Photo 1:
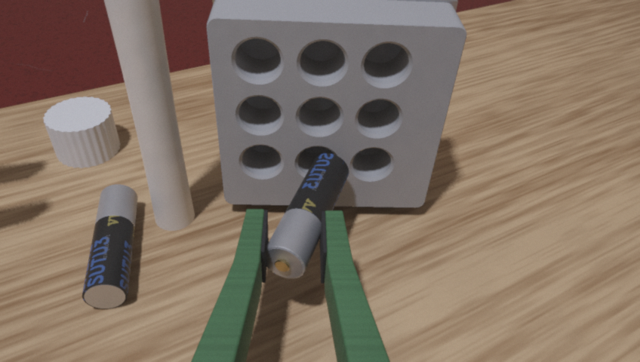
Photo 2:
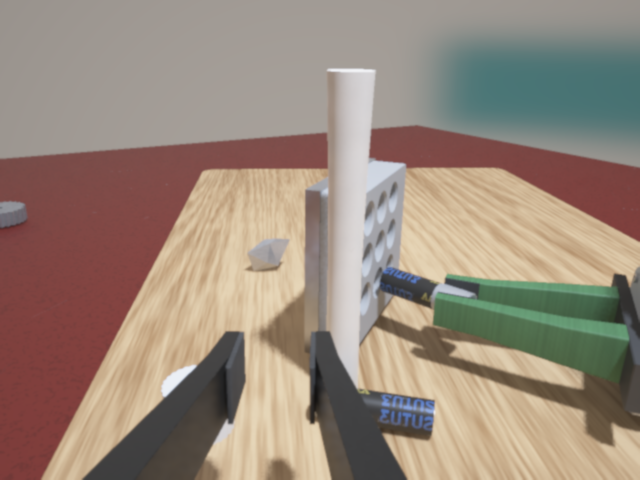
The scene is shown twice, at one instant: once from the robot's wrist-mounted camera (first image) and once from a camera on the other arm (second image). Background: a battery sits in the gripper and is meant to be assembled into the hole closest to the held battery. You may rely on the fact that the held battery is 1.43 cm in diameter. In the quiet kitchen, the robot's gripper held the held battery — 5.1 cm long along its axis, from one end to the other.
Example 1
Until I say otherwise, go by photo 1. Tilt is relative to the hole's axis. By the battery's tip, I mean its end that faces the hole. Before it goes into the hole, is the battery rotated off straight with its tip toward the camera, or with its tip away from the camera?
It's rotated with its tip away from the camera.
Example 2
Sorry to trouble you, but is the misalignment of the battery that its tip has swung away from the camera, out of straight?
Yes
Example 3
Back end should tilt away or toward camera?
away
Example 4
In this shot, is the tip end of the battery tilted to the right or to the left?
It's tilted to the right.
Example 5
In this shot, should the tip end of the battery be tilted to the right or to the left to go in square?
It should be tilted to the left.
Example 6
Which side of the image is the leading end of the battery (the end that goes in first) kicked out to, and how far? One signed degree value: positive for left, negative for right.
-19°
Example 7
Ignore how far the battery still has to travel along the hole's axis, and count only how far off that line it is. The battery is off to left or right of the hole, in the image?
Right
